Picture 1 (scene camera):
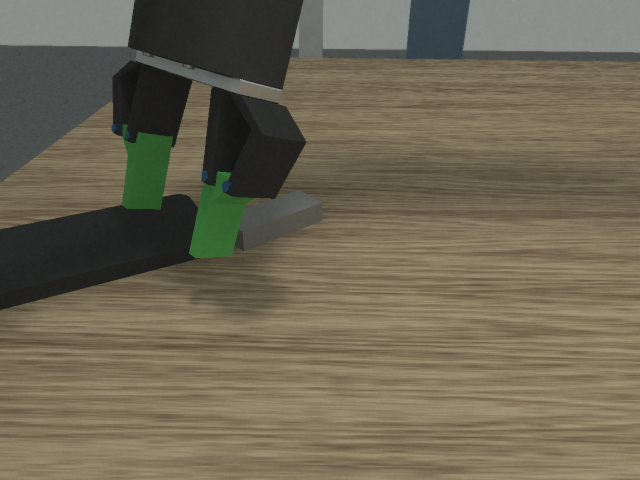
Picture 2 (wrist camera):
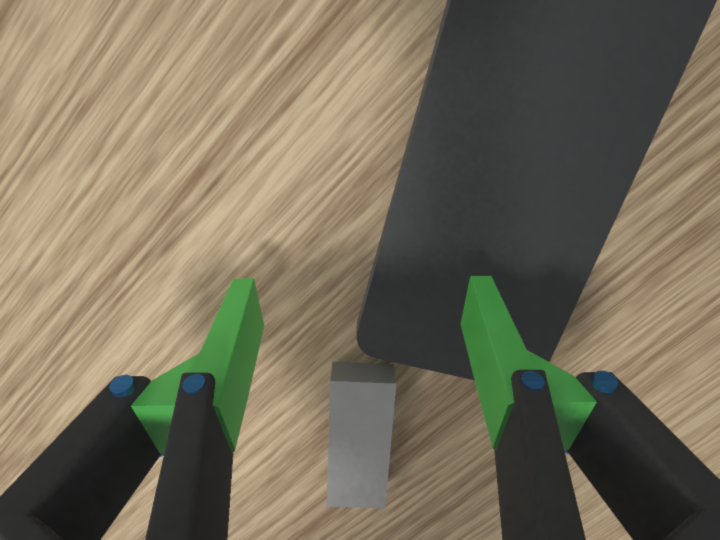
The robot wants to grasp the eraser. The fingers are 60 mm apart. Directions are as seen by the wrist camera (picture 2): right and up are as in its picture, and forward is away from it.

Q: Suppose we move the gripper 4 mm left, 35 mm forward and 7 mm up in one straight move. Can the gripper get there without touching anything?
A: No

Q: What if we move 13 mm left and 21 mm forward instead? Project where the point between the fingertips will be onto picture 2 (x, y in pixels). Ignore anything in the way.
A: [322, 298]

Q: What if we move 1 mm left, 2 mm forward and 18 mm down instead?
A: [357, 362]

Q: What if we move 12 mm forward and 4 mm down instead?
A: [362, 312]

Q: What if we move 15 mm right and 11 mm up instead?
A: [414, 264]

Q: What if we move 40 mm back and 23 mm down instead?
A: [363, 432]

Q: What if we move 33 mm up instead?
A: [362, 189]
